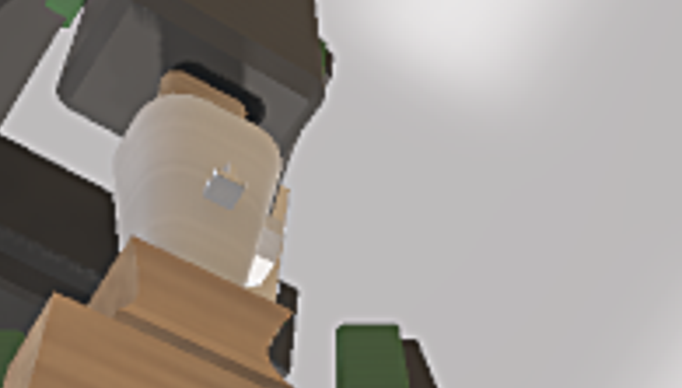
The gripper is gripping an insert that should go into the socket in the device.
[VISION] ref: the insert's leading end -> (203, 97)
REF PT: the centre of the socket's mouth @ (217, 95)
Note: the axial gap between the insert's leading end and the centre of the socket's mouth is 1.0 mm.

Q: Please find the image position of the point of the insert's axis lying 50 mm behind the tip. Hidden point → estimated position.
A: (179, 336)
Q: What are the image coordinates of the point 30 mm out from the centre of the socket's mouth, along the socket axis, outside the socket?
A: (207, 223)
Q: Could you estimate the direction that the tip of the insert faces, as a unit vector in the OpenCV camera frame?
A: [0.00, -0.43, 0.90]
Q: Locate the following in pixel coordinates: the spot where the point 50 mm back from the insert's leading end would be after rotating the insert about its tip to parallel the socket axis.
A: (179, 347)
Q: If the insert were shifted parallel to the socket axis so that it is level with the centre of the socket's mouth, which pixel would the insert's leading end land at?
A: (203, 93)
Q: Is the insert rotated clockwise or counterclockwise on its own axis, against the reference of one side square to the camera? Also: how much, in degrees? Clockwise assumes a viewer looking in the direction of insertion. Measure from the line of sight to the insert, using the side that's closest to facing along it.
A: clockwise, 24°
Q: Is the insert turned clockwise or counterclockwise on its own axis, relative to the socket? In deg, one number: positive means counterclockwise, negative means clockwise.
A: 3
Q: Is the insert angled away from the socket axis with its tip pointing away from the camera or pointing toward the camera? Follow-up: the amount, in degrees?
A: away, 2°
